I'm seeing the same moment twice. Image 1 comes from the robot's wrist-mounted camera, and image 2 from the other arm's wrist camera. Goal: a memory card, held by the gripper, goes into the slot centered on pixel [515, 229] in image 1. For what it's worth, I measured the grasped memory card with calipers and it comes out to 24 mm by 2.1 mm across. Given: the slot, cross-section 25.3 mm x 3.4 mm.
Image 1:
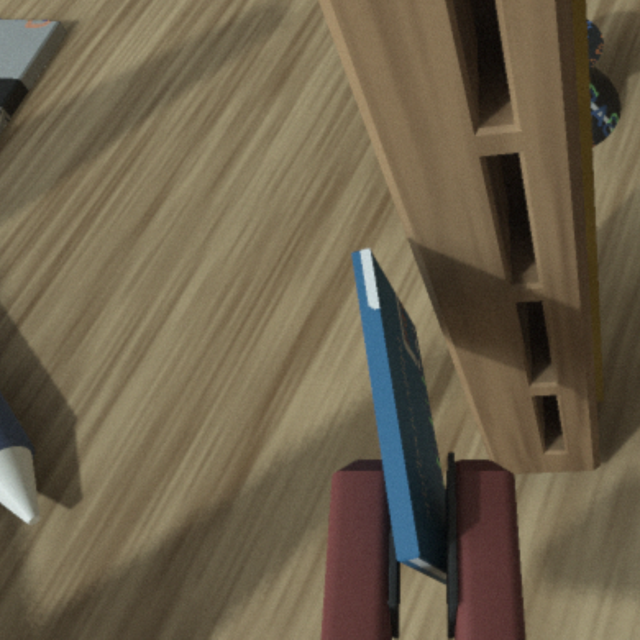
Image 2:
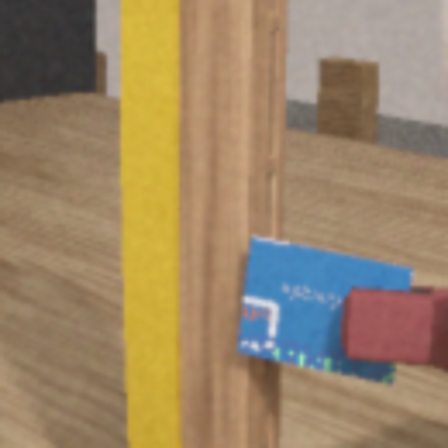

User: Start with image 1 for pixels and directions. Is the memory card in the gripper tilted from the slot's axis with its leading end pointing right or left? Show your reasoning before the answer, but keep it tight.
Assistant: Leading end at (386, 292)
30 mm back along its center line: (430, 552)
If it were straight, that would be at (372, 551)
The difference has a component of 56.1 px right
At about 9.83 px/mm, that's 56.1 / 9.83 = 5.7 mm
Its back end leans asin(5.7 / 30) = 11° that way, so its leading end points left
So: Left
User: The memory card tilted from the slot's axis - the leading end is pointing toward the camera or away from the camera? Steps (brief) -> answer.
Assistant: If it were straight, the memory card would be seen about 60° from end-on
It's seen about 65° from end-on
Its back end leans 65 - 60 = 5° away from the camera, so its leading end points toward the camera
So: Toward
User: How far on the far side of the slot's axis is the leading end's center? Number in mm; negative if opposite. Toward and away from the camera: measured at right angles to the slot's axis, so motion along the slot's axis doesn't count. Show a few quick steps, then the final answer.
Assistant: Image 1: leading end at (386, 292), slot at (515, 229)
Image 2: leading end at (244, 294), slot at (271, 234)
Let g be the gap along the axis, d the offset away from image 1's camera, and s the offset to the right in image 1
s ≈ -14.8 mm
In image 1 it looks 6.8 mm out along the axis: 0.82 g + 0.56 d + 0.05 s = 6.8
In image 2 it looks 12.6 mm across the axis (down is positive): 0.99 d - 0.11 s = 12.6
Solving: g = 1.6 mm, d = 11.1 mm
So: 11.1
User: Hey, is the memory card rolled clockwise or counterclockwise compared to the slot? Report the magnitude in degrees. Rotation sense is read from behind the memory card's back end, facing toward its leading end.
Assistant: 1 deg counterclockwise
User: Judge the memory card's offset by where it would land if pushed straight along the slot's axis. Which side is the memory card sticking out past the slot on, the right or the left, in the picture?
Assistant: left
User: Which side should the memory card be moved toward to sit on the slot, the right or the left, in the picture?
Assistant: right
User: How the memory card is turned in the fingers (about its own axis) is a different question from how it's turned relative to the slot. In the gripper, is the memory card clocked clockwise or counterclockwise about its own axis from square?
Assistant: Counterclockwise
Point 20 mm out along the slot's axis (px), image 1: (523, 399)
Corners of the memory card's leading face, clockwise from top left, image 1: (351, 251), (369, 247), (415, 325), (400, 329)
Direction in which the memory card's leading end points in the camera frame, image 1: [-0.17, -0.86, 0.49]
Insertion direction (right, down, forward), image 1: [0.02, -0.82, 0.57]
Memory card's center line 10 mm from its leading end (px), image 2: (293, 305)
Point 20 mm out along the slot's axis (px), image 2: (361, 245)
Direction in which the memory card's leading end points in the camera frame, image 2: [-0.97, -0.20, 0.15]
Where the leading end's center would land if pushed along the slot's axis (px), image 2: (236, 293)
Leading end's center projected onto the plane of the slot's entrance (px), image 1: (387, 279)
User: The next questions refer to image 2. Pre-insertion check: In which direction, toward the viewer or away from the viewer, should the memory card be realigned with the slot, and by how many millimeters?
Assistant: Away from the viewer, 13.1 mm
